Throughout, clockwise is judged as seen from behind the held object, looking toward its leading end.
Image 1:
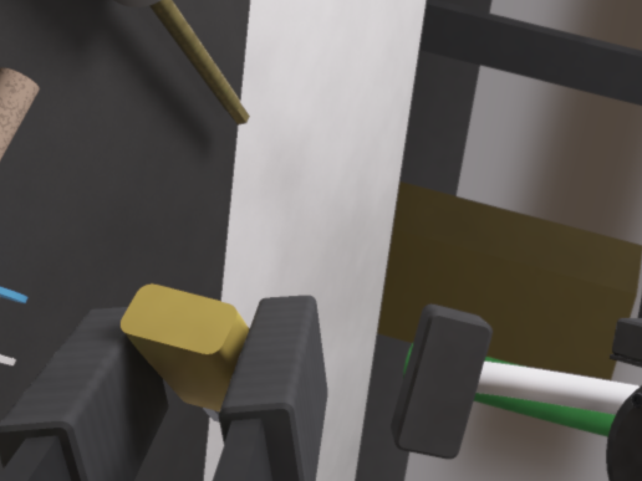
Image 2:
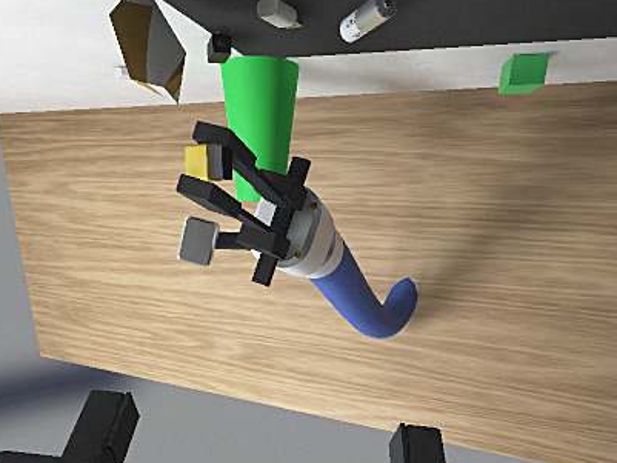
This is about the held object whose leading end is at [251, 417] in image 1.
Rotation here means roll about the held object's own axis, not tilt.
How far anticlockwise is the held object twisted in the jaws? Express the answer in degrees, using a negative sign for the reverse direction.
-22
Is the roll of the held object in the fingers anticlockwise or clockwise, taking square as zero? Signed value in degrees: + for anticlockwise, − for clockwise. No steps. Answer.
-22
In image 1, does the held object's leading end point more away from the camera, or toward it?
away
